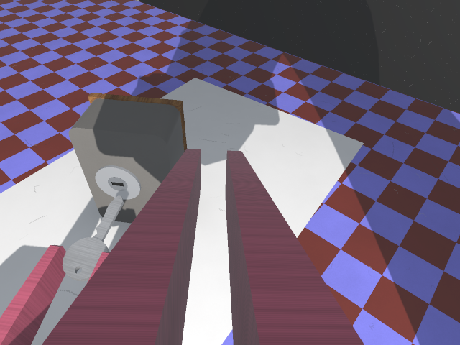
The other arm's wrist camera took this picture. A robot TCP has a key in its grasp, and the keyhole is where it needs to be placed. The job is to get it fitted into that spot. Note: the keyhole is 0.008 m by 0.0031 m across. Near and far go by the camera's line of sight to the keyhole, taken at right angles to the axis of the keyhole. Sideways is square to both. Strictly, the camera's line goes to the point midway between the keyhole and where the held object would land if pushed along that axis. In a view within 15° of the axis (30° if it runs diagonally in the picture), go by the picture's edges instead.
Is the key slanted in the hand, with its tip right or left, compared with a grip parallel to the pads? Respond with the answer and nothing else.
right

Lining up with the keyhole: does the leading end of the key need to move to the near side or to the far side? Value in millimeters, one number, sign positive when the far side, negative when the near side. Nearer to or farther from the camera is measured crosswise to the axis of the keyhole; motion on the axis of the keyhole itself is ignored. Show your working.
Tip at (120, 196), keyhole at (117, 184)
Gap along the axis ≈ 11.0 mm
Pushed straight in, it lands at (126, 184)
Its miss has a component of 3.3 px to the near side
Scale that way ≈ 0.95 px/mm
Offset = 3.3 / 0.95 = 3.5 mm
=> 3.5

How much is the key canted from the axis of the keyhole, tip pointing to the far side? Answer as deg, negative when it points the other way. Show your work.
If it were straight, the key would be seen about 54° from end-on
It's seen about 67° from end-on
Its back end leans 67 - 54 = 13° to the far side, so its tip points to the near side
=> -13

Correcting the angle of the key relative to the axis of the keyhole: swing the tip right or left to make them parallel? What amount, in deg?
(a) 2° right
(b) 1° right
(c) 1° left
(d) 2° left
d

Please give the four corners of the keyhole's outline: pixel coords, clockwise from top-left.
(111, 181), (123, 183), (124, 186), (112, 185)

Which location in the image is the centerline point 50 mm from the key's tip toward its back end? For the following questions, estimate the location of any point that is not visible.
(78, 271)

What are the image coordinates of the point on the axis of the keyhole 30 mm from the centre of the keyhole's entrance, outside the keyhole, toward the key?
(98, 219)

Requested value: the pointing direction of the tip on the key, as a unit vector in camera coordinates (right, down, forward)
[0.27, -0.78, 0.56]

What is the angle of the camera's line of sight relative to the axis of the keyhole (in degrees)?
52°

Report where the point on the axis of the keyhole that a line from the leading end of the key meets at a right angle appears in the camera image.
(111, 196)

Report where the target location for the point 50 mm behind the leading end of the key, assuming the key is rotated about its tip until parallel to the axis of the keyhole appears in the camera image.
(85, 266)
